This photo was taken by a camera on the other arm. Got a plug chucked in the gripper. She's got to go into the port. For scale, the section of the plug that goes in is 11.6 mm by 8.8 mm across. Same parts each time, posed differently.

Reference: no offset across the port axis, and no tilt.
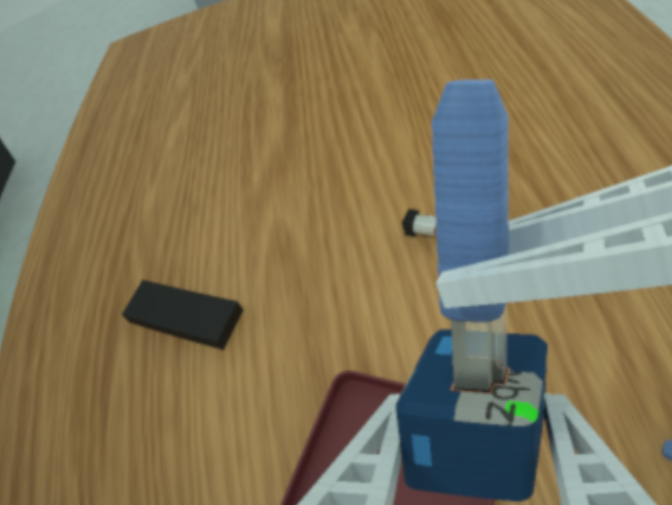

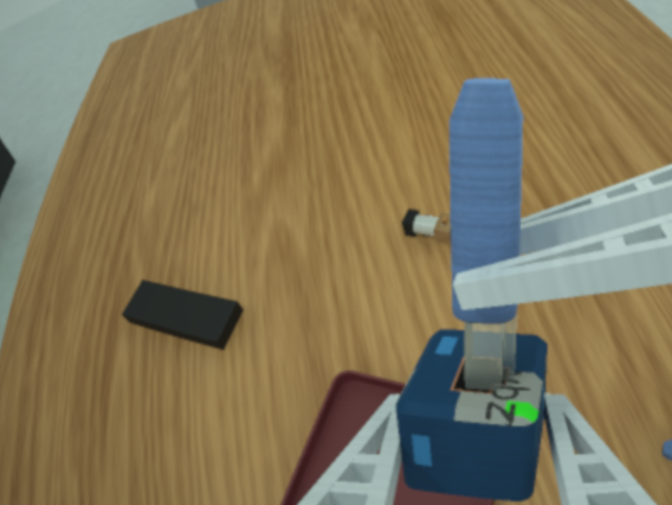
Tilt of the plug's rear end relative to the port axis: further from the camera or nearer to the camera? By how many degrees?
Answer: Nearer, 2 deg
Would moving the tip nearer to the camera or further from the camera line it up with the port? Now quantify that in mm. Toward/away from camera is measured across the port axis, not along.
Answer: Further, 0.3 mm
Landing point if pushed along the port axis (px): (485, 374)
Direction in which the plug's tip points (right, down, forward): [0.00, 0.94, 0.33]

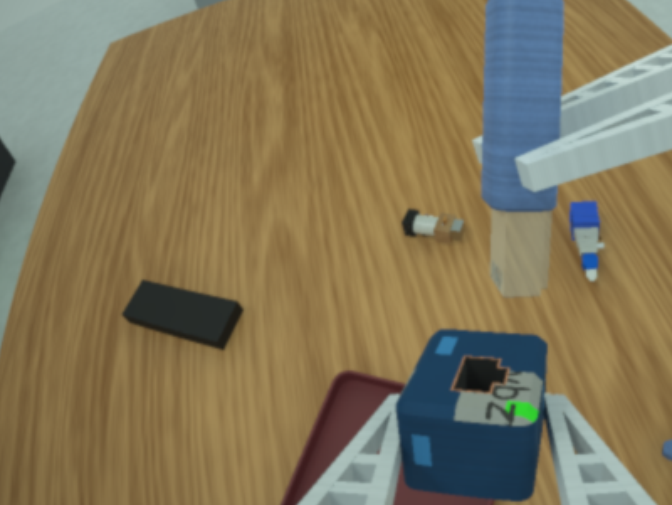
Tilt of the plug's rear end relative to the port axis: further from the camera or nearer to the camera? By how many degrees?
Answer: Further, 5 deg
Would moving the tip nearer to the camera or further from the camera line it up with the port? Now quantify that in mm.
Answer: Further, 1.3 mm
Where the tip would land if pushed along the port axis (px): (513, 377)
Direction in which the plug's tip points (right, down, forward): [-0.02, 0.97, 0.22]

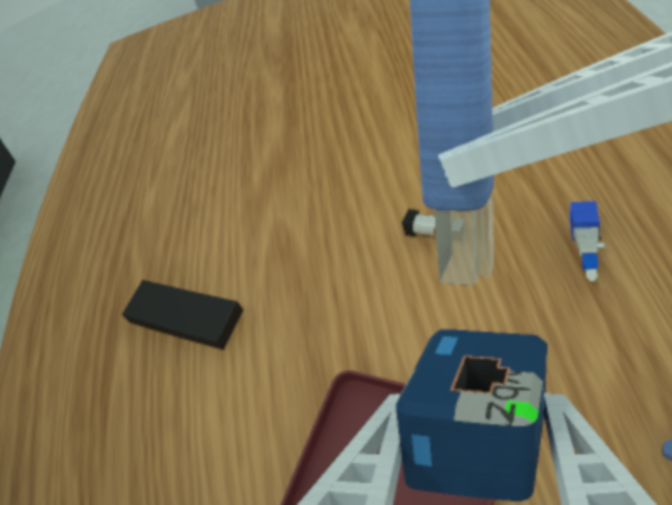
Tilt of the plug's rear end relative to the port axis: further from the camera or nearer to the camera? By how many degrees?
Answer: Nearer, 7 deg
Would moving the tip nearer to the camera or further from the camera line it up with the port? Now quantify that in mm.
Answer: Nearer, 5.0 mm
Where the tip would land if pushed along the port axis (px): (466, 361)
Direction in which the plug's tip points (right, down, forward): [0.03, 0.91, 0.41]

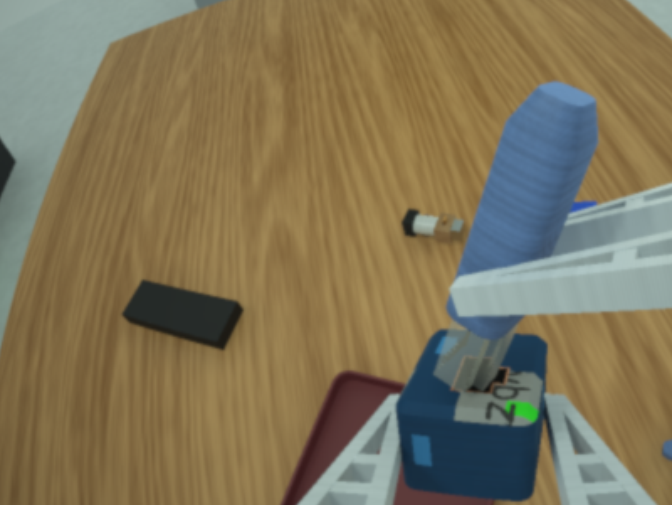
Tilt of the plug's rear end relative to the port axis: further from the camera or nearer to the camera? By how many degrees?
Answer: Nearer, 14 deg
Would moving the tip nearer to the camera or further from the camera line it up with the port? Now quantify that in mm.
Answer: Further, 3.1 mm
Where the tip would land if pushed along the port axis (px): (464, 383)
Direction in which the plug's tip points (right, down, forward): [-0.27, 0.82, 0.50]

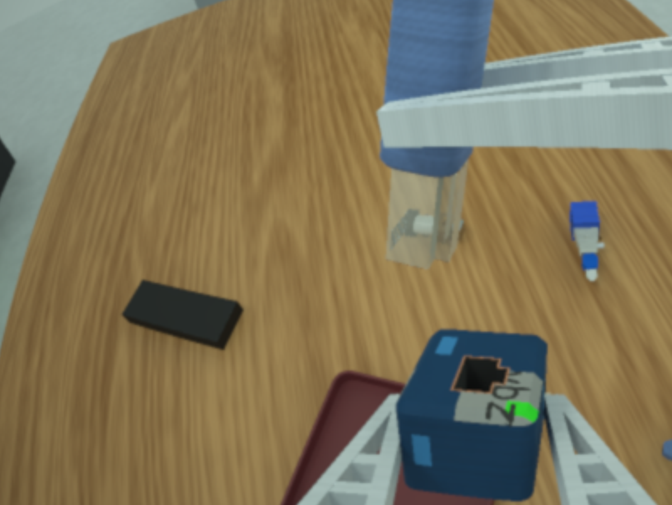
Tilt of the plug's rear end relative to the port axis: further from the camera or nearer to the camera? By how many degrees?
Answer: Nearer, 10 deg
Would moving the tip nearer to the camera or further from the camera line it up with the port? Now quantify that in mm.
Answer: Further, 11.5 mm
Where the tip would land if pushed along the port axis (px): (429, 410)
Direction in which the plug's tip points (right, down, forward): [-0.13, 0.88, 0.46]

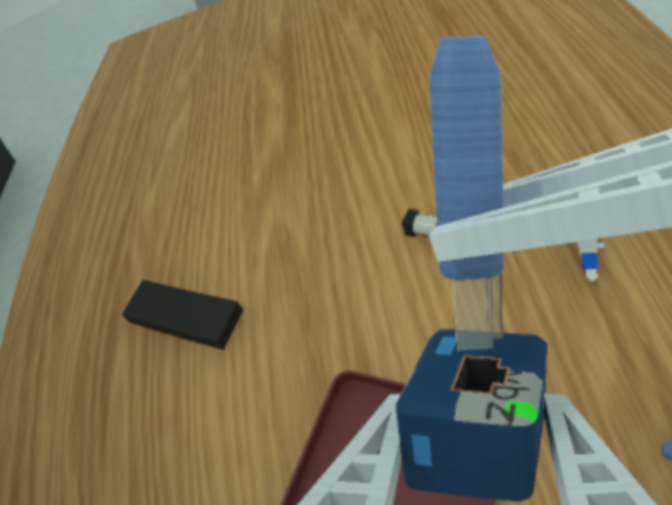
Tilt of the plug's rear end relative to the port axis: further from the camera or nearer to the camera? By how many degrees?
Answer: Nearer, 2 deg
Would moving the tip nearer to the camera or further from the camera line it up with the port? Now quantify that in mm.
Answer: Nearer, 2.5 mm
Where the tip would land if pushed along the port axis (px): (473, 367)
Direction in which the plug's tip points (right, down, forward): [0.03, 0.94, 0.34]

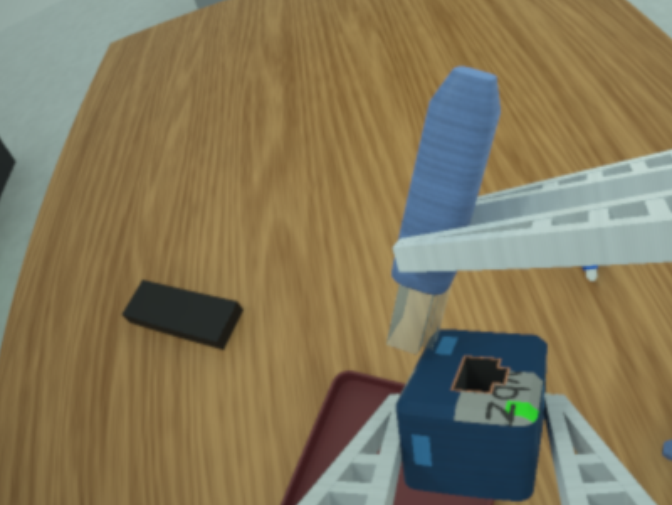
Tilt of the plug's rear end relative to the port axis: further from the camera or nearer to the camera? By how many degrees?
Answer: Nearer, 7 deg
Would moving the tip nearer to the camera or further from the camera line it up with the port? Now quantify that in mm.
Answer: Nearer, 10.3 mm
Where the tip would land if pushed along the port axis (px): (410, 350)
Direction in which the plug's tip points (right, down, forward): [-0.25, 0.89, 0.38]
